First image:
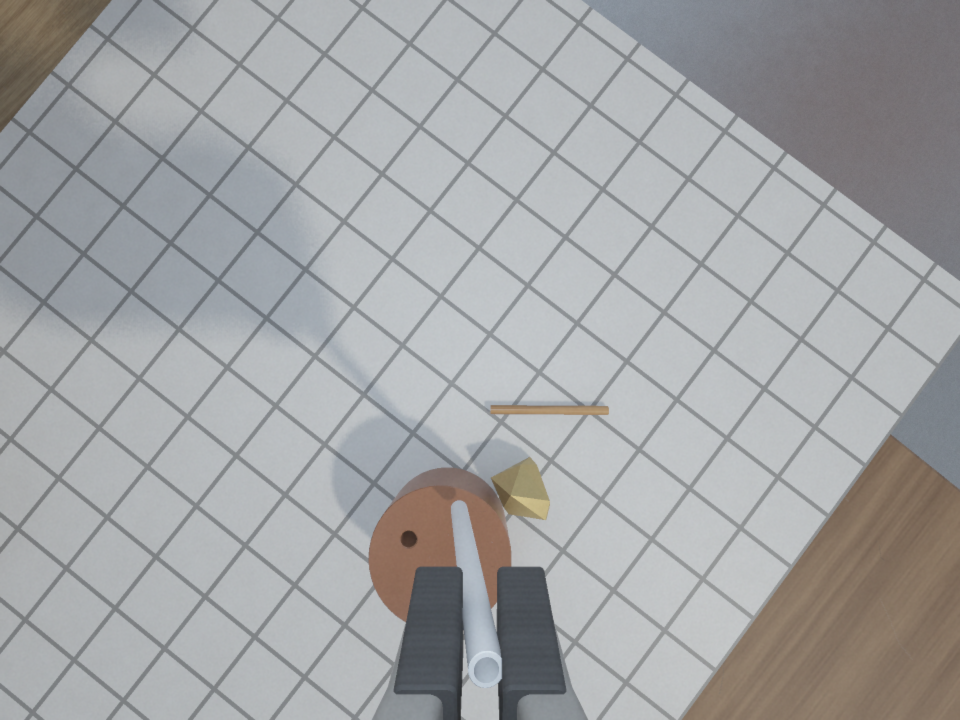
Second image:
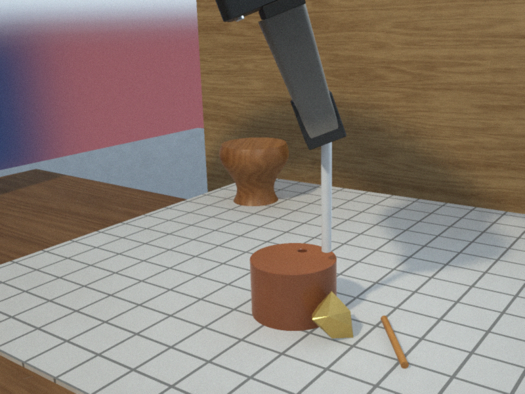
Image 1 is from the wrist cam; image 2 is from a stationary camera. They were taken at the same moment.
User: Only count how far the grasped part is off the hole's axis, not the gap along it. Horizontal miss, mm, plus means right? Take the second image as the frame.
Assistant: 15.7 mm
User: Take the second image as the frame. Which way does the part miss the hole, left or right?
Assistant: right
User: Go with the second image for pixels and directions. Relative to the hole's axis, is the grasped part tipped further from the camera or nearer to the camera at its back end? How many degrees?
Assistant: Nearer, 5°
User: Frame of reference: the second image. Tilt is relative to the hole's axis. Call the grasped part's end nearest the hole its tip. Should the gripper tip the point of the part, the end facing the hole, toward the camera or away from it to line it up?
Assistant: Toward the camera
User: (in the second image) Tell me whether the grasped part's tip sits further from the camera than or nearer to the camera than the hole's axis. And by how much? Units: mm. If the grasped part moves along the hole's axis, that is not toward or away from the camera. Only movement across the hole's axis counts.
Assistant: Nearer, 18.7 mm
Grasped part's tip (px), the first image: (459, 508)
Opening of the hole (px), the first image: (408, 539)
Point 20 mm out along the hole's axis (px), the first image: (399, 559)
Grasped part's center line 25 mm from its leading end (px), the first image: (462, 530)
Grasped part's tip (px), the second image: (326, 250)
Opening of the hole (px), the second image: (302, 250)
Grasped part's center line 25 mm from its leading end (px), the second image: (326, 214)
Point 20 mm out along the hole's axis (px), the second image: (301, 222)
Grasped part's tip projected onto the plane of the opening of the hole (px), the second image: (326, 260)
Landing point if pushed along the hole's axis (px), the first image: (459, 503)
